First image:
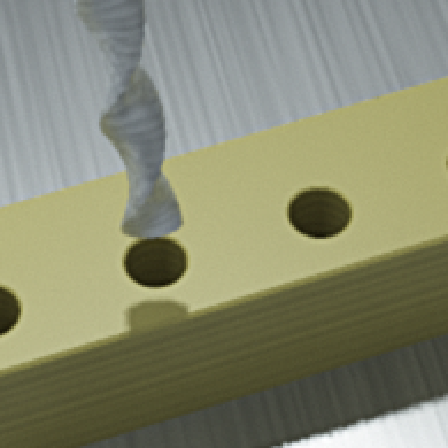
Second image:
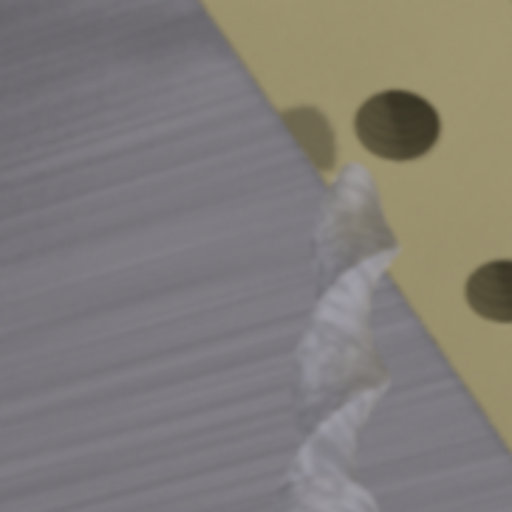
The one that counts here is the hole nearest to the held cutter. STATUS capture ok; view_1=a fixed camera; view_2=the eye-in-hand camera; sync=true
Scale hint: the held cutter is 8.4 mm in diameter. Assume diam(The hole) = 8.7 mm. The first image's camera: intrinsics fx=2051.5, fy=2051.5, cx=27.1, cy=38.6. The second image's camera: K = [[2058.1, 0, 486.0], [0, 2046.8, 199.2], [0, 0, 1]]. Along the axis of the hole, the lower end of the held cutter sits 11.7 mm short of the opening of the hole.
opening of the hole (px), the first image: [155, 261]
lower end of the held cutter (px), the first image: [152, 226]
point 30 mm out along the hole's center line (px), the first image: [144, 120]
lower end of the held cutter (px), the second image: [360, 198]
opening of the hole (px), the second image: [396, 127]
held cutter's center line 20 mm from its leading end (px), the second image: [348, 314]
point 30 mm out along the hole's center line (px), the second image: [380, 311]
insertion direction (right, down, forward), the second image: [0.01, -0.58, 0.82]
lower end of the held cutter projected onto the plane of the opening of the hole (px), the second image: [368, 131]
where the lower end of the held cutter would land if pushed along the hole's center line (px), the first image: [156, 278]
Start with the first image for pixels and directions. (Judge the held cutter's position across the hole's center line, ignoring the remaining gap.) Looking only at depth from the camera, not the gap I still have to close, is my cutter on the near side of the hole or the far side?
It's on the near side.
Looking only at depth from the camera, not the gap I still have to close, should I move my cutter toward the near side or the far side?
Toward the far side.
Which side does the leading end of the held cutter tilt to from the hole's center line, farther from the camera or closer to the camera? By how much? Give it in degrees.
1° closer
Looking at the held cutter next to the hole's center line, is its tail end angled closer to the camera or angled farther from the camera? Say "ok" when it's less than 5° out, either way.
ok
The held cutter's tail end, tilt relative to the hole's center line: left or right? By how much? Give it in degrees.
4° left
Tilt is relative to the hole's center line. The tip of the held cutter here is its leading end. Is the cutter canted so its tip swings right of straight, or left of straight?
Right
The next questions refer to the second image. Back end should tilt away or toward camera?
away
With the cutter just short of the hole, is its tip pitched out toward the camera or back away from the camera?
Back away from the camera
